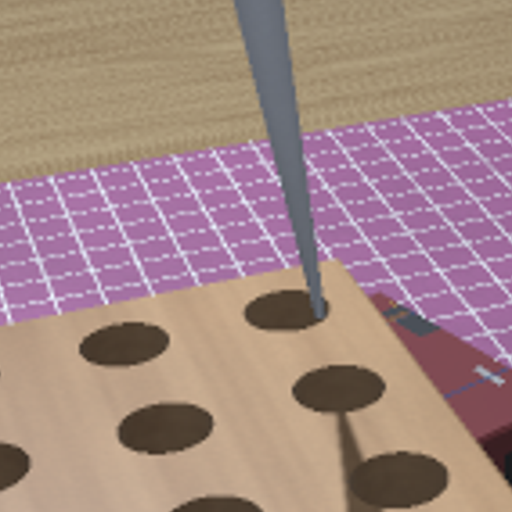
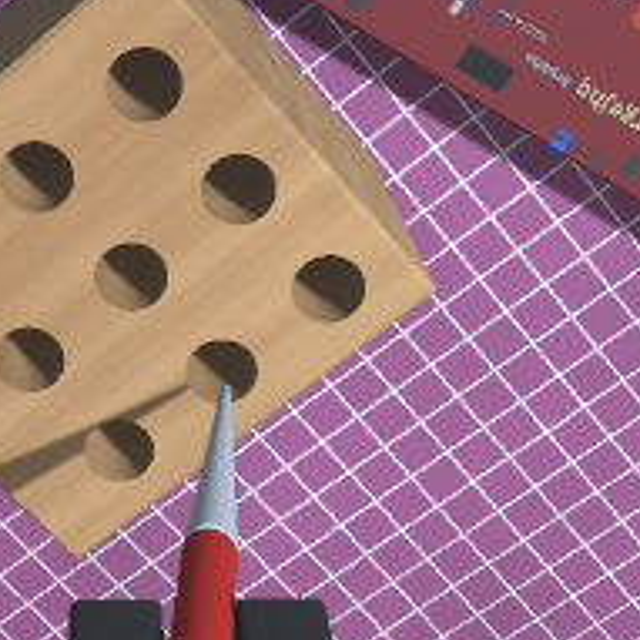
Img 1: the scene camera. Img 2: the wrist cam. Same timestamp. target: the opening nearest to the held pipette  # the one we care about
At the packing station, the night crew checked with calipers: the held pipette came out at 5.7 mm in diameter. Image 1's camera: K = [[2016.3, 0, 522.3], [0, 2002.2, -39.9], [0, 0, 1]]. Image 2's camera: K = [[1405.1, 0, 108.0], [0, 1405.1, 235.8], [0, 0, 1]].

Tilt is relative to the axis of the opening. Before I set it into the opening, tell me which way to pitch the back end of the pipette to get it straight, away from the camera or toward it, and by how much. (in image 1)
Away from the camera by 2°

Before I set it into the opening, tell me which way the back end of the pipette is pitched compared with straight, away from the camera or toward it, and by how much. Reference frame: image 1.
Toward the camera by 2°

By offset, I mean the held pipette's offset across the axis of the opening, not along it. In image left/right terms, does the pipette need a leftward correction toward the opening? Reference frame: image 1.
No

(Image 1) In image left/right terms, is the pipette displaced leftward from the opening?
Yes

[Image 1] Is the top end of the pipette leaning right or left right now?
Left

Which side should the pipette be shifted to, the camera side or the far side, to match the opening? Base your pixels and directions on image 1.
The camera side, 1 mm.

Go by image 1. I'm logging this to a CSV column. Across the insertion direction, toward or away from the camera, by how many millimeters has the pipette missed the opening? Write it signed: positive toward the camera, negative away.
-1

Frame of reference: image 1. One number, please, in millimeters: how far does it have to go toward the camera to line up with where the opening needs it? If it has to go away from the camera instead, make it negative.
+1 mm
